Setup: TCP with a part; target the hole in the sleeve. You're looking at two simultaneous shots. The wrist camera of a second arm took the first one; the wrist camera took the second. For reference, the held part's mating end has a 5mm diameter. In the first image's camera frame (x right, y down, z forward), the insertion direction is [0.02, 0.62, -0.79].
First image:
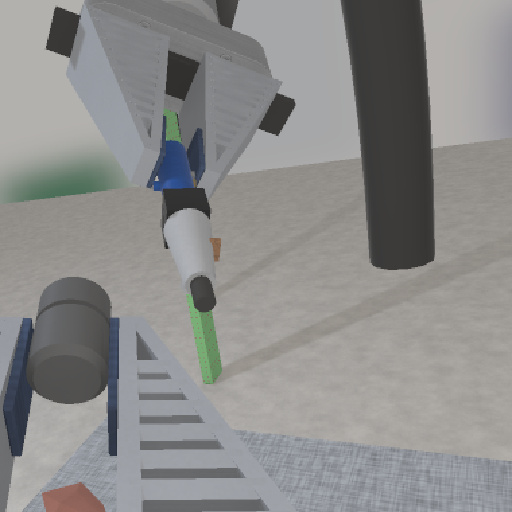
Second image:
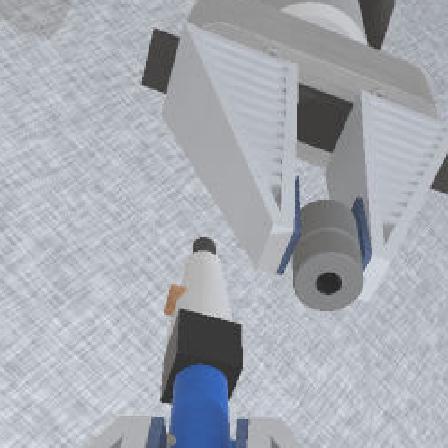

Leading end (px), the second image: (204, 246)
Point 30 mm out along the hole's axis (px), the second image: (336, 374)
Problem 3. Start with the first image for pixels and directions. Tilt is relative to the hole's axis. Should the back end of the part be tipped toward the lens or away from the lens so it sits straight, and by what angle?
Away from the lens, 2.5°
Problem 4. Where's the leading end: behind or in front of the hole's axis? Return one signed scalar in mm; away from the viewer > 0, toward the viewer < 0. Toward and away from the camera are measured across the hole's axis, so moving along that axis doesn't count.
1.4
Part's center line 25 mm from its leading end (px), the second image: (202, 316)
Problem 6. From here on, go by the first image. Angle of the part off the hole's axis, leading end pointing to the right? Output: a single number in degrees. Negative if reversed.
2.0
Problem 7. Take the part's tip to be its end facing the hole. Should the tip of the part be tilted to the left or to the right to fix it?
The tip should be tilted to the left.
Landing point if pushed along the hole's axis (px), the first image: (205, 305)
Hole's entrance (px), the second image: (328, 283)
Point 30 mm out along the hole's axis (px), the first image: (83, 239)
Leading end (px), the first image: (205, 304)
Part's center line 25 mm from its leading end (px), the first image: (191, 244)
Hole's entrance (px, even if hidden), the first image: (75, 305)
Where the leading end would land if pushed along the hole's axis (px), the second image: (204, 245)
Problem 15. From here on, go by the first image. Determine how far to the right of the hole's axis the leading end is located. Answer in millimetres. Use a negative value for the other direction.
28.7
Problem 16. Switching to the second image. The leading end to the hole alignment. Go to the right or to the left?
Right
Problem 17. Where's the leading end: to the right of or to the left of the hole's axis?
Left
